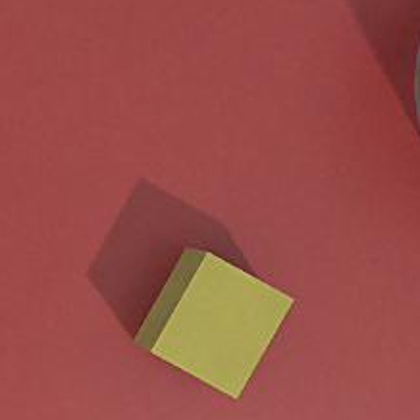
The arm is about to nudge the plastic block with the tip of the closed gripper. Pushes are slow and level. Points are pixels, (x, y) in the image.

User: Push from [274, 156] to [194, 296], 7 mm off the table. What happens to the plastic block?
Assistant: It slides, and turns counterclockwise by about 30° (seen from above).
